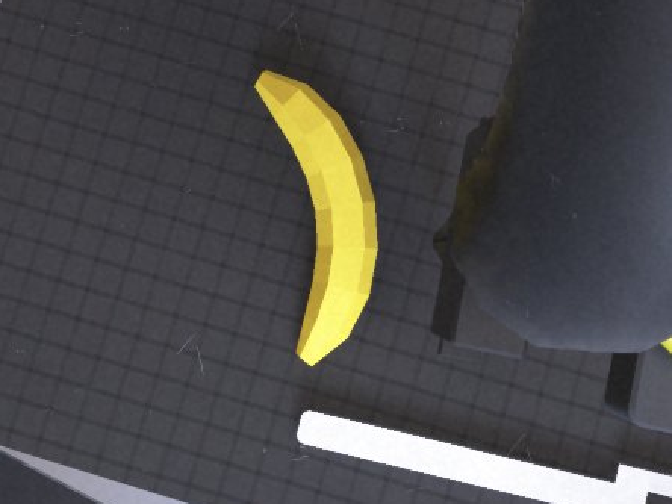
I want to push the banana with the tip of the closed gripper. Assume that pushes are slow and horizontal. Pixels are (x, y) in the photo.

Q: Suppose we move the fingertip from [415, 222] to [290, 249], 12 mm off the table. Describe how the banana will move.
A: It slides, and turns clockwise by about 40° (seen from above).
